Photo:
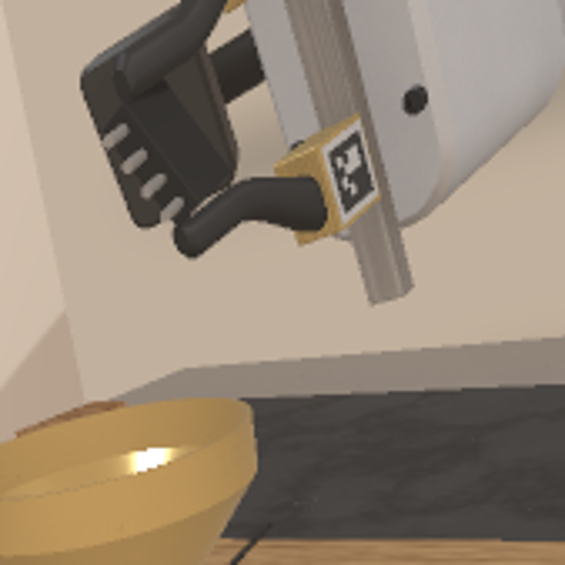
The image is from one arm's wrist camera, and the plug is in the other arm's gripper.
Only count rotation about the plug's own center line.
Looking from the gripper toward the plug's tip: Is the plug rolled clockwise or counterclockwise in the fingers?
Clockwise
